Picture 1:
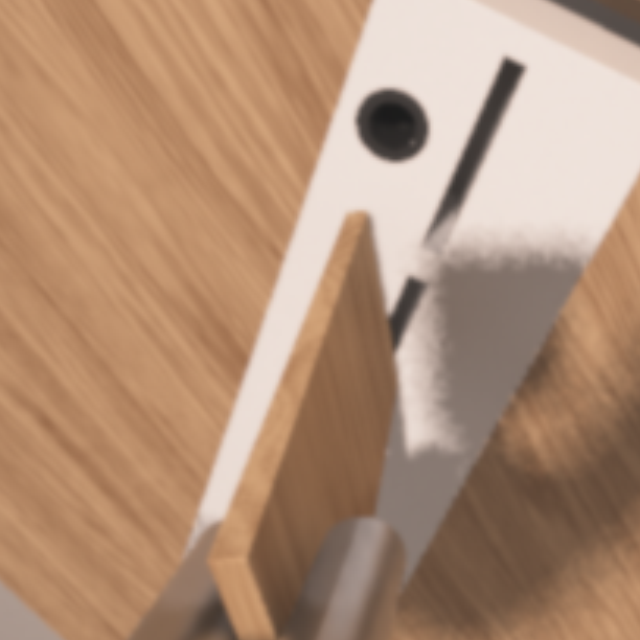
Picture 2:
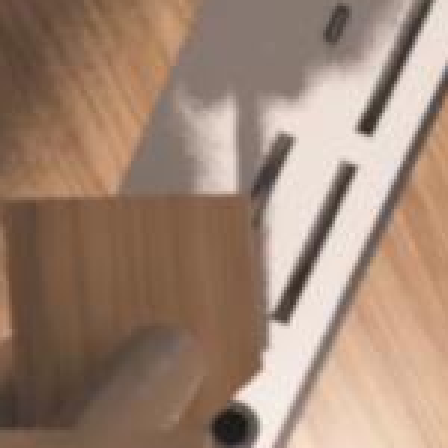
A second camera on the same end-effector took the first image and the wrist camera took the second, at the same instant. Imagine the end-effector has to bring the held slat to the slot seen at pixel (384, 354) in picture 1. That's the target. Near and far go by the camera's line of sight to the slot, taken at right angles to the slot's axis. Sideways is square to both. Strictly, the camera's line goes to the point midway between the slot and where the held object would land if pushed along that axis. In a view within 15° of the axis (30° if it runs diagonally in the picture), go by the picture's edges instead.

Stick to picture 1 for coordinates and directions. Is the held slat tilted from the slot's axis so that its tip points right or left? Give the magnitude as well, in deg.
left, 6°

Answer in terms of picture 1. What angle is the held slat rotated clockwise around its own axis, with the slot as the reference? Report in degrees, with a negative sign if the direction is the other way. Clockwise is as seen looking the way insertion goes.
-29

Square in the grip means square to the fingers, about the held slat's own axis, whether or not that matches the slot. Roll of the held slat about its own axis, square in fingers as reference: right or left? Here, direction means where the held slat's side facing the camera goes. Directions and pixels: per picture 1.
left

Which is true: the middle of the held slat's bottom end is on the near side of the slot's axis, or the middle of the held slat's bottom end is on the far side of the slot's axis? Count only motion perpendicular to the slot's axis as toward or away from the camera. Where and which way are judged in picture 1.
near side
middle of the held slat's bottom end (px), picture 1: (374, 301)
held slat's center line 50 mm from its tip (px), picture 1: (329, 474)
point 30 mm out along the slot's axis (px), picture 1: (348, 442)
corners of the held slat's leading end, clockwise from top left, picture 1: (347, 211), (367, 209), (399, 380), (381, 382)
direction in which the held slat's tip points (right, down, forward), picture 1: [-0.02, -0.53, 0.85]
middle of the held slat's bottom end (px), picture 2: (248, 282)
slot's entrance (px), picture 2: (251, 214)
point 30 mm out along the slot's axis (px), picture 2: (219, 227)
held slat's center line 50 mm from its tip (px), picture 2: (156, 323)
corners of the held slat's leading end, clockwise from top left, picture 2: (233, 193), (250, 192), (264, 369), (247, 371)
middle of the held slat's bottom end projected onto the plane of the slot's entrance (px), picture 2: (252, 279)
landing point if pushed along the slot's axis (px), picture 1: (378, 293)

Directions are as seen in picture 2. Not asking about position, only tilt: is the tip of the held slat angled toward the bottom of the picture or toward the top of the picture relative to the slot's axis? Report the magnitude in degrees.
down, 2°

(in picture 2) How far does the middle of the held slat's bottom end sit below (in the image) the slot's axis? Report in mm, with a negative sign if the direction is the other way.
14.7

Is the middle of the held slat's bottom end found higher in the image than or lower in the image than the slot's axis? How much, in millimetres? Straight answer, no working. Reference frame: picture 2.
lower, 14.7 mm
